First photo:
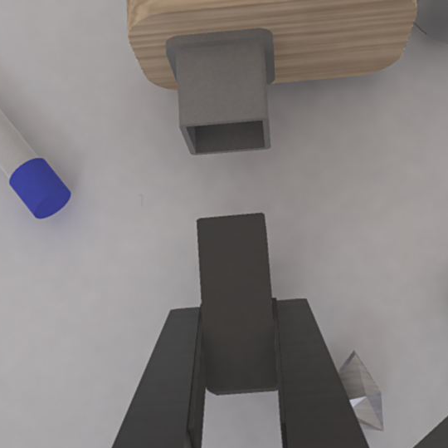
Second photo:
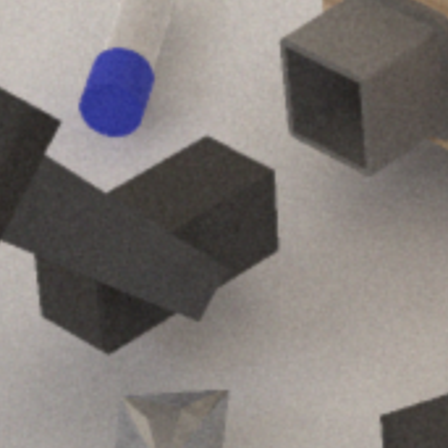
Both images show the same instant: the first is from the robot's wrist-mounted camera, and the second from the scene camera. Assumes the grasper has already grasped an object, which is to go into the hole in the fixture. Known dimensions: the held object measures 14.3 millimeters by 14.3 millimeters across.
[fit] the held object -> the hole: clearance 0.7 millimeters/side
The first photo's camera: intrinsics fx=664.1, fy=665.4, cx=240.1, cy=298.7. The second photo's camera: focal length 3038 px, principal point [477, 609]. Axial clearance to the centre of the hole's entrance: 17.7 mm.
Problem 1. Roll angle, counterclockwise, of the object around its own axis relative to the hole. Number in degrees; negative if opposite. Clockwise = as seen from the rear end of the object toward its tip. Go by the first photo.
0
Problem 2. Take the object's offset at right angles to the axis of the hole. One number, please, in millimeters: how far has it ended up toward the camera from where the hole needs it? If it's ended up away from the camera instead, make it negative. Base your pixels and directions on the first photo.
-5.5 mm
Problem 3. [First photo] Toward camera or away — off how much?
5.5 mm away from the camera.
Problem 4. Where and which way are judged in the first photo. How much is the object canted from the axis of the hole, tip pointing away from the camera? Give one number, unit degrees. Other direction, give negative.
4
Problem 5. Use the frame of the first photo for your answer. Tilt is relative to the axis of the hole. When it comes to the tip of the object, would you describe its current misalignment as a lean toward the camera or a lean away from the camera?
Away
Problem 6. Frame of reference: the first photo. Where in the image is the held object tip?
[233, 224]
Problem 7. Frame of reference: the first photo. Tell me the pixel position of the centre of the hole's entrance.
[227, 137]
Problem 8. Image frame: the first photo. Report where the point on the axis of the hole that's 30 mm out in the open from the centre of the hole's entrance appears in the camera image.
[235, 276]
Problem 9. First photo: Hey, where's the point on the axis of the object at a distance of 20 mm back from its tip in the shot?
[239, 314]
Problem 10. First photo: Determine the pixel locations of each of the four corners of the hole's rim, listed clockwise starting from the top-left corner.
[185, 126], [262, 120], [265, 147], [196, 153]
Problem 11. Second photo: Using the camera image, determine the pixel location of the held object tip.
[245, 191]
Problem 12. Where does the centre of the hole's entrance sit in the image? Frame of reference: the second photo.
[326, 108]
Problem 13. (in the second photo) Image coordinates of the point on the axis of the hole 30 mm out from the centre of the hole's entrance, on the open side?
[183, 200]
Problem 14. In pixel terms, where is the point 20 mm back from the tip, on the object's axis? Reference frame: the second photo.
[149, 248]
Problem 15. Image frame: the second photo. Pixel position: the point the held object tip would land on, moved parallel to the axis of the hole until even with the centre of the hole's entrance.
[327, 137]
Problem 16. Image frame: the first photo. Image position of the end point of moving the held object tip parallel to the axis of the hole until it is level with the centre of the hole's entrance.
[228, 146]
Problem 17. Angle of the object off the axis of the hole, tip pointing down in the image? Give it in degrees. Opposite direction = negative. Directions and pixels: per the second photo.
2
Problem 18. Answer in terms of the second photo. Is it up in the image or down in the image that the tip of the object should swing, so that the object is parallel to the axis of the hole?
Up
